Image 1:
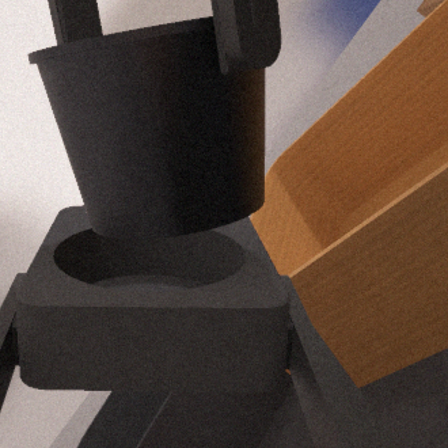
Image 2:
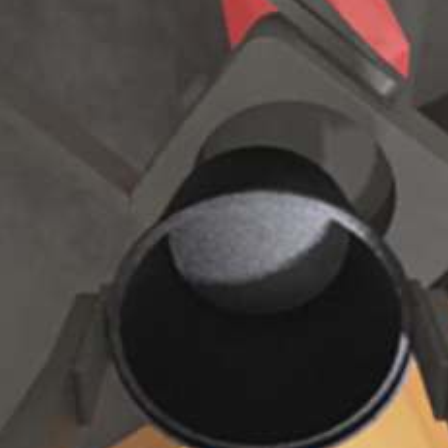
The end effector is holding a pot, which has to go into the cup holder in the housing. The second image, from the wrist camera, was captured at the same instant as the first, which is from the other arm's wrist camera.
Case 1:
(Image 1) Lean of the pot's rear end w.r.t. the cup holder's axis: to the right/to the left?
left
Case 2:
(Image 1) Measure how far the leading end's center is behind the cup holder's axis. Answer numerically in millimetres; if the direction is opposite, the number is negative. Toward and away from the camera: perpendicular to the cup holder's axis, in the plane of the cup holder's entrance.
-2.6
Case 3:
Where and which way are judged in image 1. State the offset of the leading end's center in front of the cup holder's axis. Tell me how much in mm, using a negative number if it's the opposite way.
2.6
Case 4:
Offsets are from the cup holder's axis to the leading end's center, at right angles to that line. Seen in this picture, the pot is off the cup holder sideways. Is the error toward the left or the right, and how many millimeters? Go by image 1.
Toward the right, 6.7 mm
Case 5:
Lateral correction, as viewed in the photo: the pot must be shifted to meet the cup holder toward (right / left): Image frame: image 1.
Left
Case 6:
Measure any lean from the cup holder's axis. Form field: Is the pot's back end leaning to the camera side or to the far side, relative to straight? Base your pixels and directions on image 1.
The back end leans 2.3° to the far side.
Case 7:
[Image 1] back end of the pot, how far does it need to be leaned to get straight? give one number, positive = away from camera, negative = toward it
-2.3°
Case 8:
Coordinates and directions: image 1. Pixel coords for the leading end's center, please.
(176, 210)
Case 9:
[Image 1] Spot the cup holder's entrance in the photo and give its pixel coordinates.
(149, 251)
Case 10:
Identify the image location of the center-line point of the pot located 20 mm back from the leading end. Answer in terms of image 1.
(163, 127)
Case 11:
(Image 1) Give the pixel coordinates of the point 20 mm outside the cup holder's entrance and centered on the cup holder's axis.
(149, 172)
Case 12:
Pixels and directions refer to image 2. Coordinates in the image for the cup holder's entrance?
(291, 195)
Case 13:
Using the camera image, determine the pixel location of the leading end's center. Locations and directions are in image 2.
(259, 234)
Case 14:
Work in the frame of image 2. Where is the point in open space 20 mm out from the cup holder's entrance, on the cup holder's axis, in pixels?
(282, 242)
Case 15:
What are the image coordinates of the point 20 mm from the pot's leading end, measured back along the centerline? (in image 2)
(259, 278)
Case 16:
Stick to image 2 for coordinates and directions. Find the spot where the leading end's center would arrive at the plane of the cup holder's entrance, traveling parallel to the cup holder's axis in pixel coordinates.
(265, 208)
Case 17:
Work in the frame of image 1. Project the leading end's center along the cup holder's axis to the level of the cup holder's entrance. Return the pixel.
(176, 255)
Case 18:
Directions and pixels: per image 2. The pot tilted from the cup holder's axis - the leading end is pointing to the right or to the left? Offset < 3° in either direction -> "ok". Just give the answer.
left
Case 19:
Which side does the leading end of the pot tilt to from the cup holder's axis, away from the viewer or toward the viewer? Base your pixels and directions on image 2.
away
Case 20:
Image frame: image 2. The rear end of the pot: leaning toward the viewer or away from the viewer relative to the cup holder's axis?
toward
